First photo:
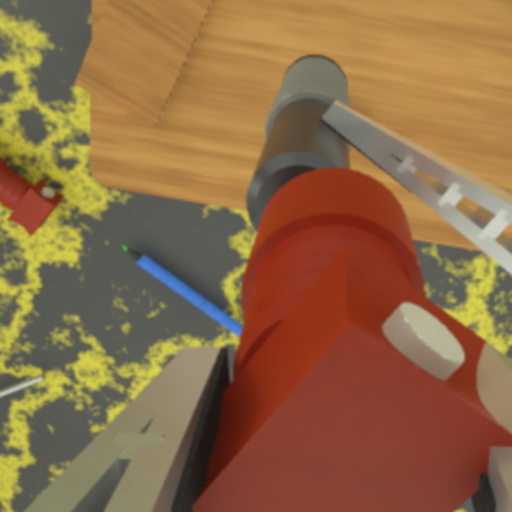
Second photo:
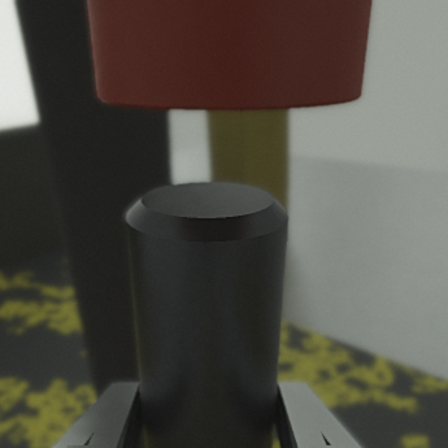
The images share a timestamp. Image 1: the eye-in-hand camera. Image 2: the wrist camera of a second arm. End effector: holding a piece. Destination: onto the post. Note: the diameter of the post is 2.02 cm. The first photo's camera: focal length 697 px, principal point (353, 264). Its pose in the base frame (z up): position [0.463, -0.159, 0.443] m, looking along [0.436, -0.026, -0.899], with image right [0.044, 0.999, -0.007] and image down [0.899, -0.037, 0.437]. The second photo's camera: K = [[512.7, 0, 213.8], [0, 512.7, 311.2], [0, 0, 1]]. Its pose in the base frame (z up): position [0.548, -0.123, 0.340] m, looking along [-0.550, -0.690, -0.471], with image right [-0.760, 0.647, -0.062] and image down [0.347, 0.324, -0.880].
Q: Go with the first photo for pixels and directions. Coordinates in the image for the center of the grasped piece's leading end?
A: (334, 240)
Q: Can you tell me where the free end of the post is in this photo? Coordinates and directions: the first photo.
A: (299, 207)
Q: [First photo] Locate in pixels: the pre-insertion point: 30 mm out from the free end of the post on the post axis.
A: (291, 272)
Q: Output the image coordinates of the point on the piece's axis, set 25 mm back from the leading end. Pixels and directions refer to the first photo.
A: (333, 306)
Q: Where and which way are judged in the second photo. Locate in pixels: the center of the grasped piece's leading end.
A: (228, 96)
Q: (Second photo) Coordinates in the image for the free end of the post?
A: (207, 197)
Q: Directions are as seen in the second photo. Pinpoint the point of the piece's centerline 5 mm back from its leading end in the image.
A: (229, 40)
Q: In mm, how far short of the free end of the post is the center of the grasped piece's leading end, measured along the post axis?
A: 12.0 mm
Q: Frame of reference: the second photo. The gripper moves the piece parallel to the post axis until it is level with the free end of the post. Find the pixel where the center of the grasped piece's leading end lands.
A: (227, 213)
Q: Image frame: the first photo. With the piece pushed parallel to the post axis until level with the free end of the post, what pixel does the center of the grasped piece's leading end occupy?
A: (334, 217)
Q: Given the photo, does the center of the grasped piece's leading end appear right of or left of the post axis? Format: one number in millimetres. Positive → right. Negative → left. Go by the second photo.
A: 2.3
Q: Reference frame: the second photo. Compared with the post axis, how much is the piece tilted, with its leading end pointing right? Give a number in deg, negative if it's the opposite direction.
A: 0
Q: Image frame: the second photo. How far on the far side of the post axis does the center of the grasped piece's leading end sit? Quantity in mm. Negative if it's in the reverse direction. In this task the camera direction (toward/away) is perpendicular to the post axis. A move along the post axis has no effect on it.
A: -6.3
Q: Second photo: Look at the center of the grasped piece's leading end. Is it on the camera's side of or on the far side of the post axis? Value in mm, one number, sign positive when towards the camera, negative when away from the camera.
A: 6.3
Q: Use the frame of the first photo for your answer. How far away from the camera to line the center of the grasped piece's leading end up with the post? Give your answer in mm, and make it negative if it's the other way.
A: -1.6
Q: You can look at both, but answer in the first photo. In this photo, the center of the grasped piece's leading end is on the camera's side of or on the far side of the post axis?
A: Far side
